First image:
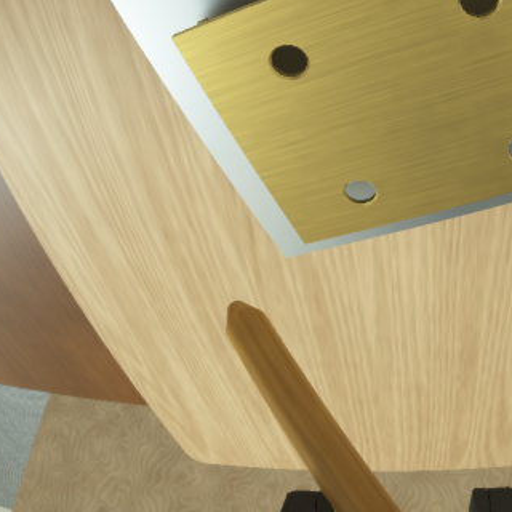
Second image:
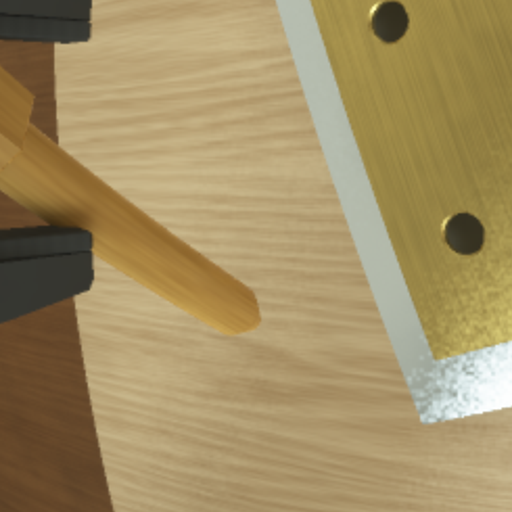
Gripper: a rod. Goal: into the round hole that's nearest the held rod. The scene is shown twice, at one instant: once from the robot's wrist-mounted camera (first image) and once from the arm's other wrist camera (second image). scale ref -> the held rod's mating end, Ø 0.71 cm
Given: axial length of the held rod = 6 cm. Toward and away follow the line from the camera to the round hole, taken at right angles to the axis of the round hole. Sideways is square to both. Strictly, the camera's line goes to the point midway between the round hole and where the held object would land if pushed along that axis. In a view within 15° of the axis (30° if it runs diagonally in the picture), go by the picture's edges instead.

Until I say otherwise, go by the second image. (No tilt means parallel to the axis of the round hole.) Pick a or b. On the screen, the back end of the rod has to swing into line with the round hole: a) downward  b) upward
a
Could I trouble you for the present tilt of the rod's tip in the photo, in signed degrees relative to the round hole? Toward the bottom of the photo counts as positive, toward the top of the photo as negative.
+31°
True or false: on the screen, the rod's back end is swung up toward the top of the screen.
True
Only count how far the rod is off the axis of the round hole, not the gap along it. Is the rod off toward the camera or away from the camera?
toward the camera
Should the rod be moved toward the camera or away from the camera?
away from the camera
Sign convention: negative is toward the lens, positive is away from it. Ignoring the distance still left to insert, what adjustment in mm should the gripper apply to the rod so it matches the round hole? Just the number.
0.8
